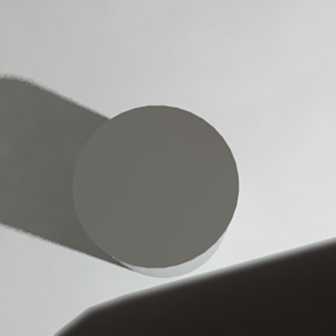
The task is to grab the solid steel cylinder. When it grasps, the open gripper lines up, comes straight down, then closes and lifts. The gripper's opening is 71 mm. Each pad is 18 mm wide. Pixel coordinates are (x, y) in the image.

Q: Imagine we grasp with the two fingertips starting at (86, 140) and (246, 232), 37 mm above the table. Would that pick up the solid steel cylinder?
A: Yes
